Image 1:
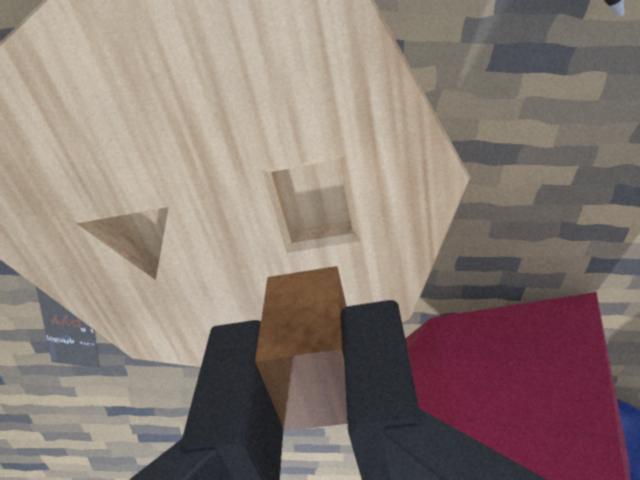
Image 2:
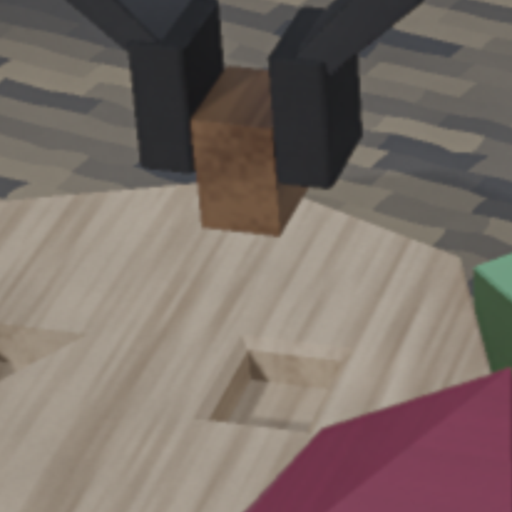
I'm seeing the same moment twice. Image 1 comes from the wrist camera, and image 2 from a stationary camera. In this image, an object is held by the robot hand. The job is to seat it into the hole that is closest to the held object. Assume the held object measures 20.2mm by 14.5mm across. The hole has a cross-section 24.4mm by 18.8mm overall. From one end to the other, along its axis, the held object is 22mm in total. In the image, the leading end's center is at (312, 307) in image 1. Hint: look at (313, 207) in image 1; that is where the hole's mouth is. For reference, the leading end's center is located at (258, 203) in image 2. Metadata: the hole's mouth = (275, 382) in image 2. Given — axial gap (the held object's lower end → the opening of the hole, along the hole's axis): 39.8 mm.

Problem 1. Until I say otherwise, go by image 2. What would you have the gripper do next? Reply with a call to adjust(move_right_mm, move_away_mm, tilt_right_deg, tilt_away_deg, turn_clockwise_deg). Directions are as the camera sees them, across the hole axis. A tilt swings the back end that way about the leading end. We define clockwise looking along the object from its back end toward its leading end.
adjust(0.3, 0.9, 0, 0, 0)
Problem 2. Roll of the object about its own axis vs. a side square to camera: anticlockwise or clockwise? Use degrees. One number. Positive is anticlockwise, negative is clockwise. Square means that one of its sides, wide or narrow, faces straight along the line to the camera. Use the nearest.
-20
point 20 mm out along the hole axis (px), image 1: (312, 249)
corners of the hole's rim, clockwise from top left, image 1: (270, 175), (339, 162), (353, 236), (291, 247)
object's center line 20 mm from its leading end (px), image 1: (311, 384)
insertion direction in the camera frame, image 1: [0.00, -0.57, 0.82]
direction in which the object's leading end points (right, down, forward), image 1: [0.00, -0.57, 0.82]
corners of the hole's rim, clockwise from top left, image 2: (247, 341), (341, 352), (304, 425), (206, 413)
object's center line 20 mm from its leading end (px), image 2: (250, 106)
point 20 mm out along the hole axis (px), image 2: (267, 293)
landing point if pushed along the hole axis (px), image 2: (273, 385)
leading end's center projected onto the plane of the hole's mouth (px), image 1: (314, 210)
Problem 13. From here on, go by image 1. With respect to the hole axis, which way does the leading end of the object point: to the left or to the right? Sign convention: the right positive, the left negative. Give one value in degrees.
0
